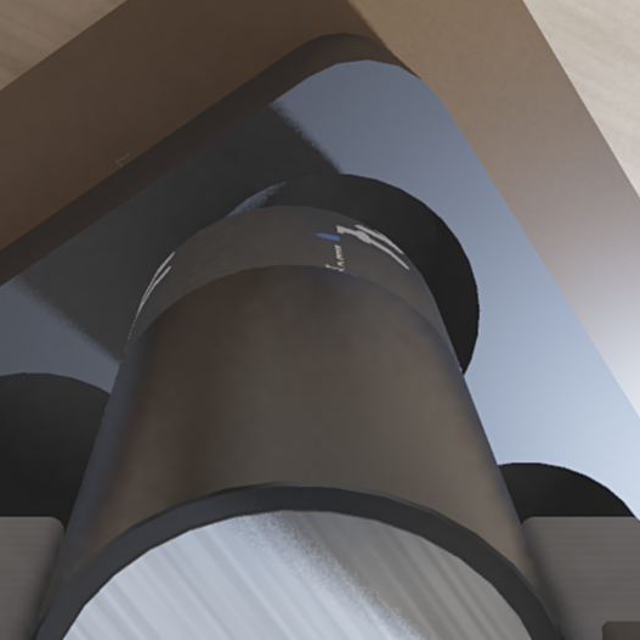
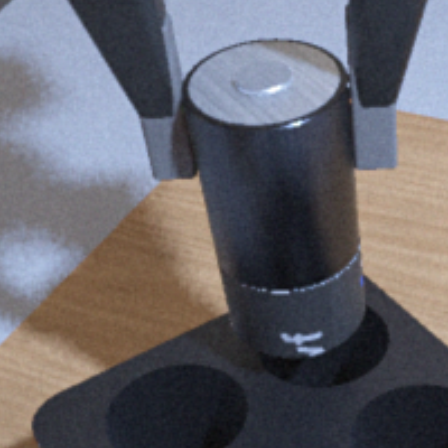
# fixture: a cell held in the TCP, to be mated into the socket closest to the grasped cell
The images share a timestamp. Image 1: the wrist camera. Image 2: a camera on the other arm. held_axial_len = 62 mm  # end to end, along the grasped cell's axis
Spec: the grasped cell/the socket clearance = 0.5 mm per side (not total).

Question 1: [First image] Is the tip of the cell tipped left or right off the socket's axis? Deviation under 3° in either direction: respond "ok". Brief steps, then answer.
Tip at (287, 356)
30 mm back along its center line: (290, 489)
If it were straight, that would be at (294, 477)
The difference has a component of 5.1 px left
At about 12.16 px/mm, that's 5.1 / 12.16 = 0.4 mm
Its tail end leans asin(0.4 / 30) = 1° that way, so its tip points right
So: ok

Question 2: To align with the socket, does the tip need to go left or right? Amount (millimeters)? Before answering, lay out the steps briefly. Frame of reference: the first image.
Tip at (287, 356), socket at (331, 320)
Gap along the axis ≈ 10.8 mm
Pushed straight in, it lands at (285, 325)
Its miss has a component of 45.7 px left
Scale that way ≈ 8.77 px/mm
Offset = 45.7 / 8.77 = 5.2 mm
So: right, 5.2 mm

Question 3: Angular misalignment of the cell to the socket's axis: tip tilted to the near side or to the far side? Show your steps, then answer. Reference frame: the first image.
If it were straight, the cell would be seen about 19° from end-on
It's seen about 21° from end-on
Its tail end leans 21 - 19 = 2° to the far side, so its tip points to the near side
So: near side

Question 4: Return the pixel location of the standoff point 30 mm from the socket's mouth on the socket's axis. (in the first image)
(348, 420)

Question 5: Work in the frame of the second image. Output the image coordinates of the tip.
(297, 309)

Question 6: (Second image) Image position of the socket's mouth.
(322, 339)

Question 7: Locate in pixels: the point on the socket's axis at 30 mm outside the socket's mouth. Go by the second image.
(312, 243)

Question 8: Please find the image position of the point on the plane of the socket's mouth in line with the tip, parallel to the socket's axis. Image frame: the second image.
(301, 342)
